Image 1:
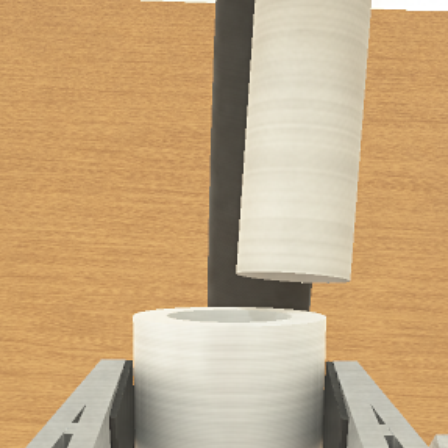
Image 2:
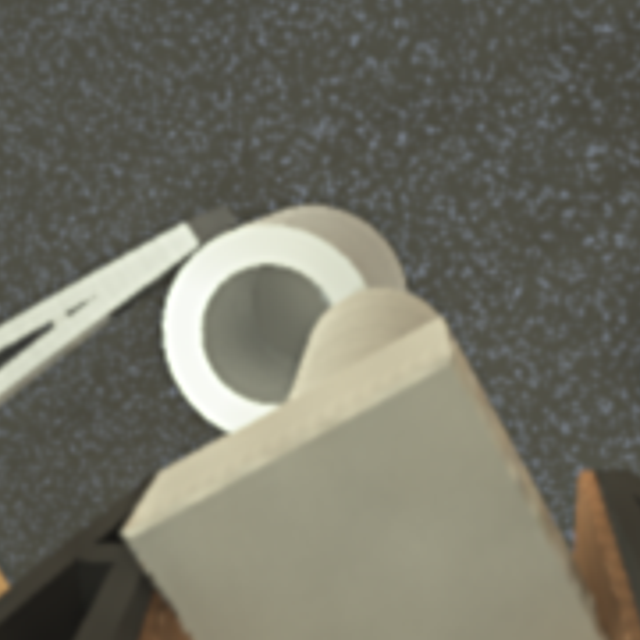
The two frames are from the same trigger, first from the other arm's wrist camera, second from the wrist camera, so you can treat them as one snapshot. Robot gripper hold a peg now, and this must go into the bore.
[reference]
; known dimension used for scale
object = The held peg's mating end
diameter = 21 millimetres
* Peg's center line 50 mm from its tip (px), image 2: (379,455)

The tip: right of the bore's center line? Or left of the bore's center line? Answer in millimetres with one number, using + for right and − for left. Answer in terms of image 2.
17.5
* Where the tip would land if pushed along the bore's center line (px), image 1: (292,308)
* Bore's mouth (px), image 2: (269,335)
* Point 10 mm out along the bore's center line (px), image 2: (252,348)
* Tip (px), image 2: (381,362)
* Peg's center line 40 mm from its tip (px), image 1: (309,55)
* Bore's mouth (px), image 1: (229,315)
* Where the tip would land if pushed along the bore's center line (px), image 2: (387,353)
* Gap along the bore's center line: 5.7 mm
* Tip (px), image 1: (293,277)

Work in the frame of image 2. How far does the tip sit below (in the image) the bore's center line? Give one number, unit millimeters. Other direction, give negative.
2.1

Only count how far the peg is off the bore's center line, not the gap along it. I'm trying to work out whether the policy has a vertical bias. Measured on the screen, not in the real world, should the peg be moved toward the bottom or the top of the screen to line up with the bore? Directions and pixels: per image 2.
Top
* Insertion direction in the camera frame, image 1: [-0.01, 0.98, 0.19]

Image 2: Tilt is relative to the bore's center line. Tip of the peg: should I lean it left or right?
Right.

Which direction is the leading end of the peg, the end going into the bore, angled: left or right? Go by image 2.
left

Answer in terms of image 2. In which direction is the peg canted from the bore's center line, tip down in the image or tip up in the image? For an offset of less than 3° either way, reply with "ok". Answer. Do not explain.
ok
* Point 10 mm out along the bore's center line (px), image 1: (230,255)

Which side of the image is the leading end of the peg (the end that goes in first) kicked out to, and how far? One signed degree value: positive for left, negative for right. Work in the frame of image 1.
3°
